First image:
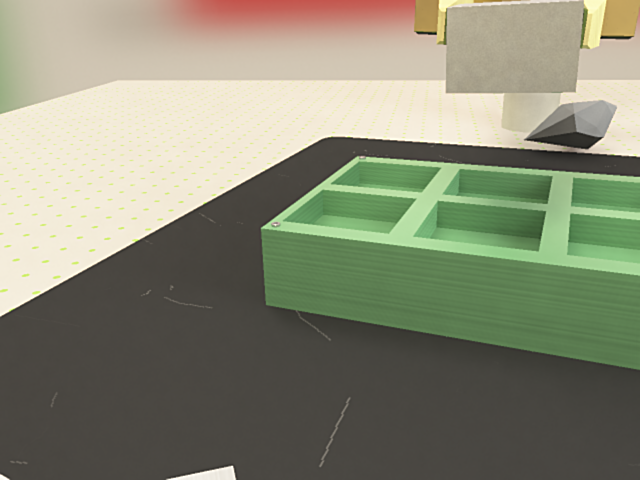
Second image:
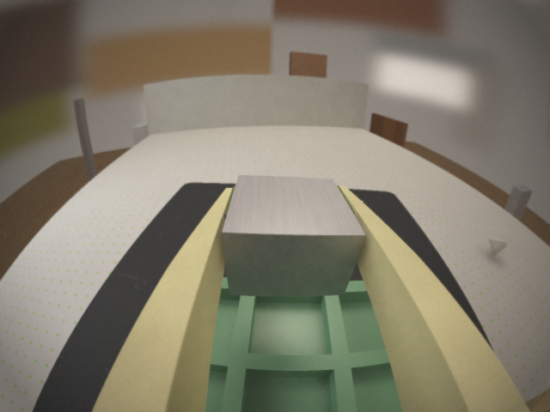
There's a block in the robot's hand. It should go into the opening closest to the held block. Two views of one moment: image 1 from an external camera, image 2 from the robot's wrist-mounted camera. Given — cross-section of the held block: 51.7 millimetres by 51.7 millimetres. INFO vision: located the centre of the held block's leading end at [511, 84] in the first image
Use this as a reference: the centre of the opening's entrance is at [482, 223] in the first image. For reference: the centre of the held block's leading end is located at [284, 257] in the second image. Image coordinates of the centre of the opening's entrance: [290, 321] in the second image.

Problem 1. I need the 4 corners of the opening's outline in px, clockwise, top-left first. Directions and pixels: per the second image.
[255, 290], [324, 292], [332, 354], [247, 353]

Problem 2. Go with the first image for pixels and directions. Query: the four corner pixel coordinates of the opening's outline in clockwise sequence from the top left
[437, 200], [546, 211], [538, 251], [412, 236]

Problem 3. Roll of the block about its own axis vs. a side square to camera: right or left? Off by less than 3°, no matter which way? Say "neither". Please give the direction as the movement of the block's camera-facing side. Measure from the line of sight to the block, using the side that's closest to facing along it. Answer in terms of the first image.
neither

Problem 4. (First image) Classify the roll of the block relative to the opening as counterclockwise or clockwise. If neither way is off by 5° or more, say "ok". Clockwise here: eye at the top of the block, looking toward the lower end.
ok

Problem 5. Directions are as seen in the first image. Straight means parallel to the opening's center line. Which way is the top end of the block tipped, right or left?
It's tipped left.

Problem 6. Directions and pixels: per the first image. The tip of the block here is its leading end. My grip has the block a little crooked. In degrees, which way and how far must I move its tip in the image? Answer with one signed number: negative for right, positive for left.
2°

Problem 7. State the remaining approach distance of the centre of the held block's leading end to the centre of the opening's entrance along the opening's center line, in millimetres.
67 mm

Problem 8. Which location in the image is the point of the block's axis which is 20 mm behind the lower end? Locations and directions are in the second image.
[288, 226]

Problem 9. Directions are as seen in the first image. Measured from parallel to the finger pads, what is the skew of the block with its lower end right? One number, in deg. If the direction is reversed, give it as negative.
+3

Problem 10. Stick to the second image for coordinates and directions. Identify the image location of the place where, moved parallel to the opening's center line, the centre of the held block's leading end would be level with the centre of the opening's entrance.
[280, 323]

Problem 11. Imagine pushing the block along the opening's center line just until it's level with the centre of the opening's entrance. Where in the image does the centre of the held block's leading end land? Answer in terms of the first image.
[498, 223]

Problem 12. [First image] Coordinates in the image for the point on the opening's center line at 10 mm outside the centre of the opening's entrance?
[484, 203]

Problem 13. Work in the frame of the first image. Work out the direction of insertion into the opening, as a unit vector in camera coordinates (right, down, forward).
[0.02, 0.93, 0.37]

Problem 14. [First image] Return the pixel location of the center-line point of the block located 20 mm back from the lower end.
[513, 37]

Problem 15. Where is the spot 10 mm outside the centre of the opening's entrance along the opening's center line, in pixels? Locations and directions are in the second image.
[291, 313]

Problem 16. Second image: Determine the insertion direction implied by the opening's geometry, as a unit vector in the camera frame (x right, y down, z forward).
[-0.02, 0.87, 0.50]

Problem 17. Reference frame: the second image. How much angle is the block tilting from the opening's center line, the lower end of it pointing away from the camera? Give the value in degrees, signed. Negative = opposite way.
0
